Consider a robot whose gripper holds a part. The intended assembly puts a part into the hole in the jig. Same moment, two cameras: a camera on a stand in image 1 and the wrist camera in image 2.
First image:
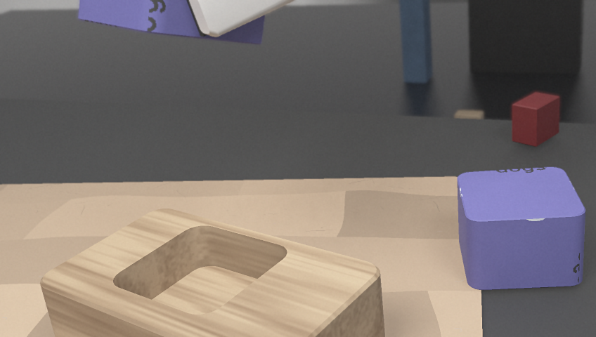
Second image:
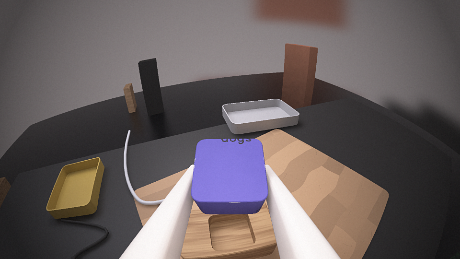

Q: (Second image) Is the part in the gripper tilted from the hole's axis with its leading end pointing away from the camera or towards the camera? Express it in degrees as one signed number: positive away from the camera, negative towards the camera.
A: 19

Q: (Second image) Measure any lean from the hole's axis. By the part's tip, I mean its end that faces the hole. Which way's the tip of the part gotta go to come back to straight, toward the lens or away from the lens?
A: Toward

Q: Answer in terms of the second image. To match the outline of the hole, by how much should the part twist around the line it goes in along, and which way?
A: Anticlockwise, 11°.

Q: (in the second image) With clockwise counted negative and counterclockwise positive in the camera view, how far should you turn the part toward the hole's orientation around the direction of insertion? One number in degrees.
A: +11°

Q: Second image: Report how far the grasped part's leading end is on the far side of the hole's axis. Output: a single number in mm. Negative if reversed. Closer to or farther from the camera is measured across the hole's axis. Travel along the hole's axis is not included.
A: -4.7

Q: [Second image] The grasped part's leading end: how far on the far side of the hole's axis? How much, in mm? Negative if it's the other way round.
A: -4.7

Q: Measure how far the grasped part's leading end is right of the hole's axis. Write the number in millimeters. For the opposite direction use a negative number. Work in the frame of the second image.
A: 0.6

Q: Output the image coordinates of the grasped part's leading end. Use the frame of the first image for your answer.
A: (169, 32)

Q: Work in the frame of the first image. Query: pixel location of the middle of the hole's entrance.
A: (200, 265)

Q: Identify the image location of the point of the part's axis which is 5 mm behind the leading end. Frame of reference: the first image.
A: (171, 16)

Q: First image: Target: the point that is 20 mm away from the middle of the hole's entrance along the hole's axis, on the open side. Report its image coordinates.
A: (191, 214)

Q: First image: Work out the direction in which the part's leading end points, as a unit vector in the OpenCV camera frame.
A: [-0.13, 0.97, 0.18]

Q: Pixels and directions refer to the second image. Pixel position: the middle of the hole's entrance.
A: (231, 230)

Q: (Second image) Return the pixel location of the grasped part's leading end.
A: (230, 186)

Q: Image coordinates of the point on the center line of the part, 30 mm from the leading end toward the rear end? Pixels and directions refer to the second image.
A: (229, 168)

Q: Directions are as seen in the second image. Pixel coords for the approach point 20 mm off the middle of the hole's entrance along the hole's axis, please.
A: (230, 221)

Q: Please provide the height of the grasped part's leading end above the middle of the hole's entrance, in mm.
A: 82.2 mm

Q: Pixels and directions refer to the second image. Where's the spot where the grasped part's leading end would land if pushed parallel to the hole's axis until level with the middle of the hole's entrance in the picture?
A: (231, 233)

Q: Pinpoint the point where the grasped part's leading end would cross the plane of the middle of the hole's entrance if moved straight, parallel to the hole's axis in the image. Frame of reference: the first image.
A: (210, 259)
